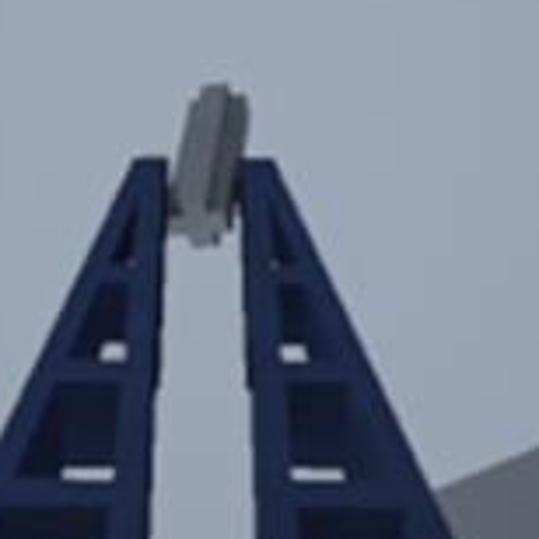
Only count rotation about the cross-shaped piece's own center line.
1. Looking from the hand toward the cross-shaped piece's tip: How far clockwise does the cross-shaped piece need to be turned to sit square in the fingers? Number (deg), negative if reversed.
13
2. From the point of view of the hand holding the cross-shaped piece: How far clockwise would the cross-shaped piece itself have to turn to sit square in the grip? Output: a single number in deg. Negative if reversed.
13
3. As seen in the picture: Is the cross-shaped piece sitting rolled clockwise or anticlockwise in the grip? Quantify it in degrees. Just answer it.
Anticlockwise, 13 deg
